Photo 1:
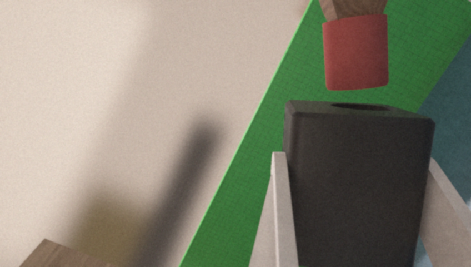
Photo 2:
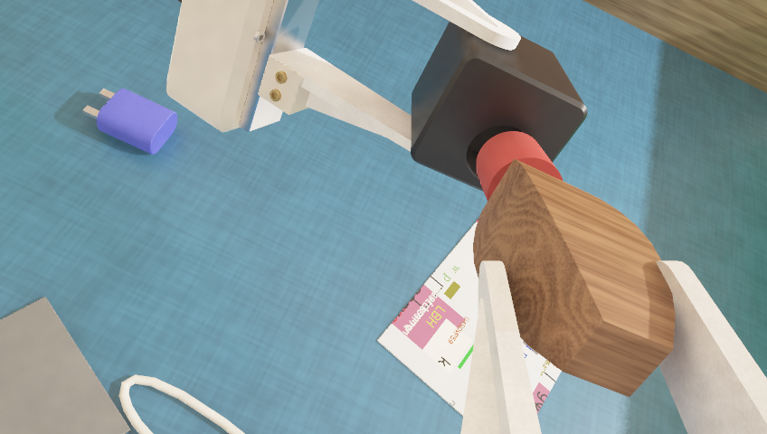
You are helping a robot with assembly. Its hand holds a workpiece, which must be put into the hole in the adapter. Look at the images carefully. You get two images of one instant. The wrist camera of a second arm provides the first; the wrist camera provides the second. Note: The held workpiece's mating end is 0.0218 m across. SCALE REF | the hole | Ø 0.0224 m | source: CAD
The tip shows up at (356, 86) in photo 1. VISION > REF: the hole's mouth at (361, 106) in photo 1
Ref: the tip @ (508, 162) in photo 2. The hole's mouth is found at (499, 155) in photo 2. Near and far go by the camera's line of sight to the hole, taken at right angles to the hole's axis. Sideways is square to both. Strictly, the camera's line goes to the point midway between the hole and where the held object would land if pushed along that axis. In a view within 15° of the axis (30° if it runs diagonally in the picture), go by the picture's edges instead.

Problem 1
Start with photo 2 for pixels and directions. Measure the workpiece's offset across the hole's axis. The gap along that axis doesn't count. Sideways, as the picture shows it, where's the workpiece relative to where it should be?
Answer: Too far right
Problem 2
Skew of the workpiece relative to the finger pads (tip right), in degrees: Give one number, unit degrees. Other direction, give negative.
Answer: -3
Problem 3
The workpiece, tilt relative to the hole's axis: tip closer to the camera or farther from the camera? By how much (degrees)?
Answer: farther, 7°
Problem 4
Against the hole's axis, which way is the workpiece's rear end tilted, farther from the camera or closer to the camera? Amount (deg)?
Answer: closer, 7°
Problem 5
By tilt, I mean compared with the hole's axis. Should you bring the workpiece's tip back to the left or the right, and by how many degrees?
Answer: The right, 5°
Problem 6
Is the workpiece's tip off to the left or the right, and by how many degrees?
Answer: The left, 5°
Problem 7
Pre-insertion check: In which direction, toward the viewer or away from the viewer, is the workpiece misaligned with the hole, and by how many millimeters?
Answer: Toward the viewer, 0.9 mm
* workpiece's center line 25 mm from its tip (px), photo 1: (353, 16)
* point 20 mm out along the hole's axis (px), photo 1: (367, 51)
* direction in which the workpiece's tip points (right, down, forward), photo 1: [0.11, 0.98, 0.19]
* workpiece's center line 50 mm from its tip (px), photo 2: (550, 237)
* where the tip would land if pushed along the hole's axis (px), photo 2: (505, 151)
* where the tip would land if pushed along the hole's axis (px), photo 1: (354, 106)
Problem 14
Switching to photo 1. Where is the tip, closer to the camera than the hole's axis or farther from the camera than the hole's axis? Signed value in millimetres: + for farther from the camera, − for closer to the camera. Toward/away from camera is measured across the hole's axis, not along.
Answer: 0.4
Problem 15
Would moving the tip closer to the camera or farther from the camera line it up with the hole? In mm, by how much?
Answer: closer, 0.4 mm
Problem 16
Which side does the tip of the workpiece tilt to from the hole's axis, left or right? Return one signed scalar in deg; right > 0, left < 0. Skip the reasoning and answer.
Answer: 8
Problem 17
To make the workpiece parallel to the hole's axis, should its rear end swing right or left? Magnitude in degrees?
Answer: right, 8°
